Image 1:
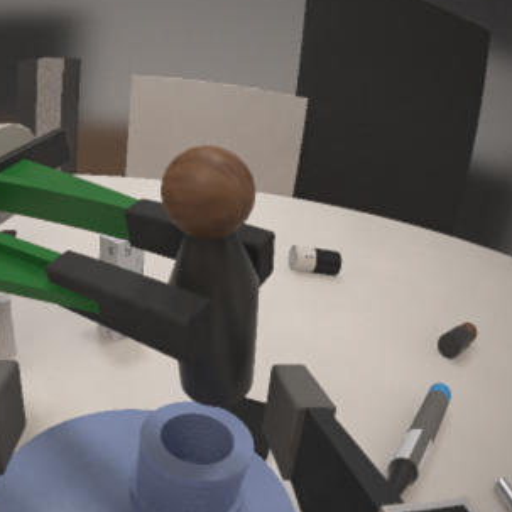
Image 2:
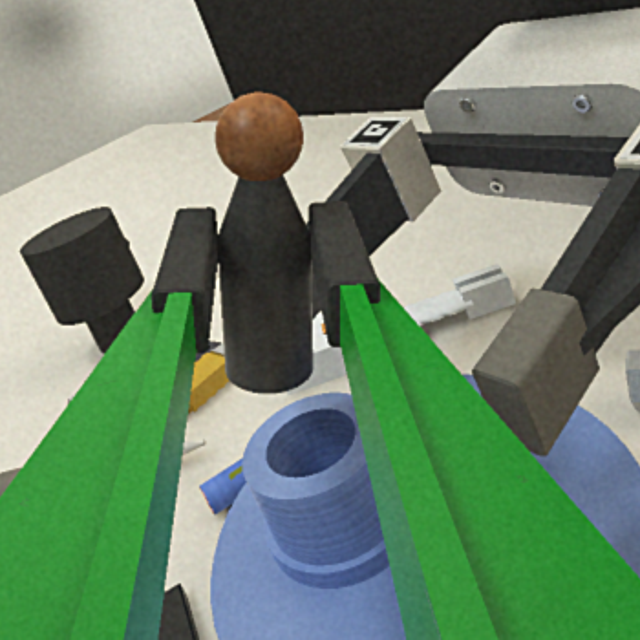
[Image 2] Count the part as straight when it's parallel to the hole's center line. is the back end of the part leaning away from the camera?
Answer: no
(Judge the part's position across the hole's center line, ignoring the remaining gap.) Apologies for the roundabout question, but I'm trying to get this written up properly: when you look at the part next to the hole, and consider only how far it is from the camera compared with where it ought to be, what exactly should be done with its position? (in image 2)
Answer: Move it closer to the camera
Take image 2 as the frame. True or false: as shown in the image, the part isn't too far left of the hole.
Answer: False
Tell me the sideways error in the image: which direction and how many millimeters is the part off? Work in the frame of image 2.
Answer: Left, 2.1 mm
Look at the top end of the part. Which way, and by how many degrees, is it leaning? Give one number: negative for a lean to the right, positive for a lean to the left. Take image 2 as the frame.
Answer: -18.1°
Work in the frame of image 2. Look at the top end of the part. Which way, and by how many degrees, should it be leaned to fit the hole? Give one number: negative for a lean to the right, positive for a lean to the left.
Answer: +18.1°
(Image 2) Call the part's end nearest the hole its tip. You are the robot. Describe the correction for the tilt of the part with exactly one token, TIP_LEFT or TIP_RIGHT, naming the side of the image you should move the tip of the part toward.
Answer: TIP_RIGHT
